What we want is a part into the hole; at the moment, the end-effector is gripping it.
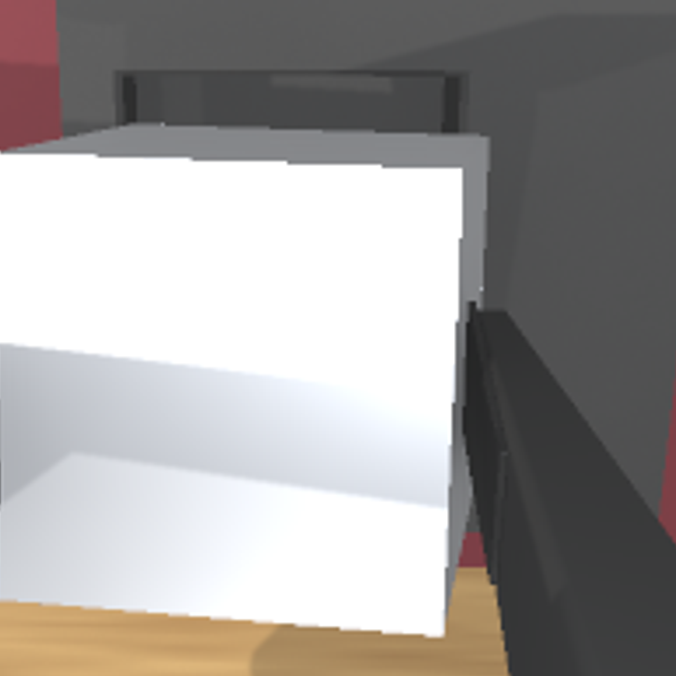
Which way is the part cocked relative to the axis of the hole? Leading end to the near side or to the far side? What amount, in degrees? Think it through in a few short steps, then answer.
Leading end at [303, 308]
30 mm back along its center line: [257, 355]
If it were straight, that would be at [307, 430]
The difference has a component of 70.6 px to the near side
At about 8.78 px/mm, that's 70.6 / 8.78 = 8.0 mm
Its tail end leans asin(8.0 / 30) = 15° that way, so its leading end points to the far side
So: far side, 15°

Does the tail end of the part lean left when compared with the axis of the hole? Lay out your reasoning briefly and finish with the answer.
Leading end at [303, 308]
30 mm back along its center line: [257, 355]
If it were straight, that would be at [307, 430]
The difference has a component of 47.7 px left
At about 9.89 px/mm, that's 47.7 / 9.89 = 4.8 mm
Its tail end leans asin(4.8 / 30) = 9° that way, so its leading end points right
So: yes

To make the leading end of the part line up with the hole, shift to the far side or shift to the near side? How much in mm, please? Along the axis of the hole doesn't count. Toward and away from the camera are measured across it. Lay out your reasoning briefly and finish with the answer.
Leading end at [303, 308], hole at [290, 235]
Gap along the axis ≈ 21.8 mm
Pushed straight in, it lands at [300, 237]
Its miss has a component of 2.2 px to the far side
Scale that way ≈ 7.17 px/mm
Offset = 2.2 / 7.17 = 0.3 mm
So: near side, 0.3 mm
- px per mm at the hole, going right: 7.7
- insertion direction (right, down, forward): [0.00, -0.43, 0.90]
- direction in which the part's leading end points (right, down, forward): [0.17, -0.17, 0.97]
